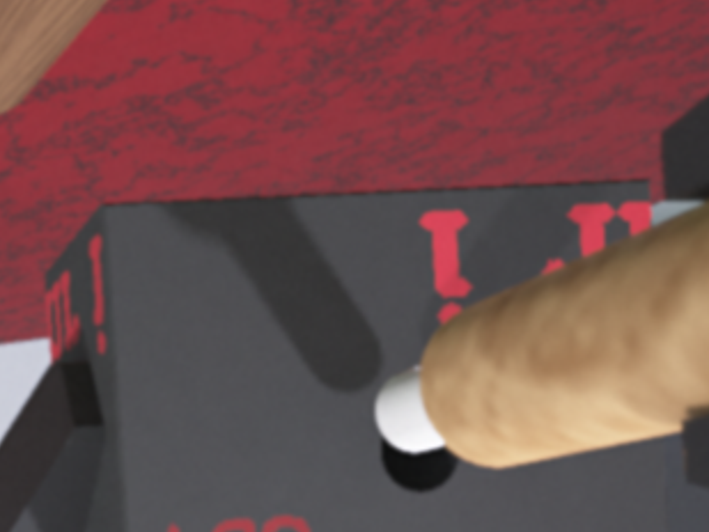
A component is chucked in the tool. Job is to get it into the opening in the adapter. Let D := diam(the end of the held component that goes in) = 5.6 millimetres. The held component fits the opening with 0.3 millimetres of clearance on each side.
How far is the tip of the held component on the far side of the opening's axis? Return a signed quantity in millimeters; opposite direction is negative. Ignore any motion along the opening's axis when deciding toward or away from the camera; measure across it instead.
-1.8

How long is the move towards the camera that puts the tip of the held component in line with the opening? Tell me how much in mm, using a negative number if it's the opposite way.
-1.8

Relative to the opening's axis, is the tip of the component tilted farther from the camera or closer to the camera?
closer

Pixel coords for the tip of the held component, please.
(411, 411)

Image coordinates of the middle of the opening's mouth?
(420, 450)

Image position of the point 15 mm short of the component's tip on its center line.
(530, 373)

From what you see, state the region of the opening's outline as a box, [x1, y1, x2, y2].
[380, 409, 459, 492]

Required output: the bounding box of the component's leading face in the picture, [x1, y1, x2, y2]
[374, 371, 448, 450]

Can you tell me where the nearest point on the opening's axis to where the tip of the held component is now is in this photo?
(444, 445)

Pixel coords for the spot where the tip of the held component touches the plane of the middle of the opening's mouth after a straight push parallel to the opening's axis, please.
(388, 417)

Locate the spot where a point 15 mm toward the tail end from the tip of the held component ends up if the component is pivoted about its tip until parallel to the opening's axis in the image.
(524, 380)

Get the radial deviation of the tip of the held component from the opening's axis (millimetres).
3.4
